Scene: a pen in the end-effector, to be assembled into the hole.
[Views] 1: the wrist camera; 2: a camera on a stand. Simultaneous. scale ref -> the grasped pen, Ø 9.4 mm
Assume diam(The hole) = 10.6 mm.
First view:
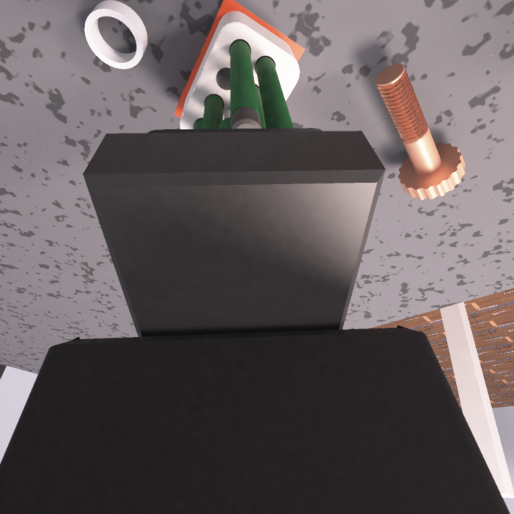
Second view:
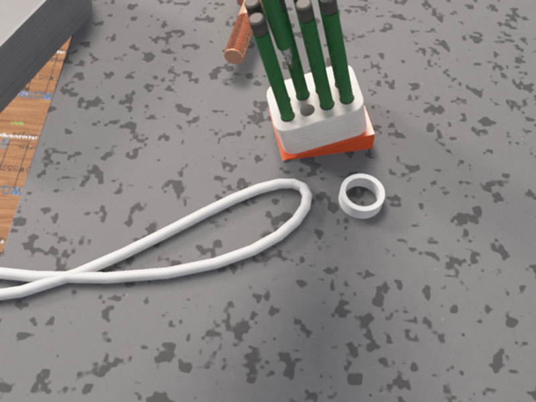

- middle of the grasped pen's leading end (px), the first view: (229, 109)
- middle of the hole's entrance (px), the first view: (226, 79)
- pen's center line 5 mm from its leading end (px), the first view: (229, 113)
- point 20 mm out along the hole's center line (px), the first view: (226, 92)
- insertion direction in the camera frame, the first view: [-0.05, -0.68, 0.73]
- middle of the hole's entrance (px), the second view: (307, 110)
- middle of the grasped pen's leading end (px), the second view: (292, 68)
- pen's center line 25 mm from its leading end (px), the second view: (282, 40)
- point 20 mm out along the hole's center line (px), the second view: (302, 92)
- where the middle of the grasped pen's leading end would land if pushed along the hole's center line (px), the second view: (304, 110)
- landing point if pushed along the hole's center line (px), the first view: (229, 75)

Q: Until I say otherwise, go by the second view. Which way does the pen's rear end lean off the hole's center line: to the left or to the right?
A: left

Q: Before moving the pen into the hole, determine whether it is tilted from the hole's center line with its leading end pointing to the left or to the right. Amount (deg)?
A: right, 2 degrees

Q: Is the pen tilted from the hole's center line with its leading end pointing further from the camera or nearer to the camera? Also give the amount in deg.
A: nearer, 2 degrees

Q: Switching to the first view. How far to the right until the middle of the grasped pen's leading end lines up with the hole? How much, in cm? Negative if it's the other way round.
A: -0.13
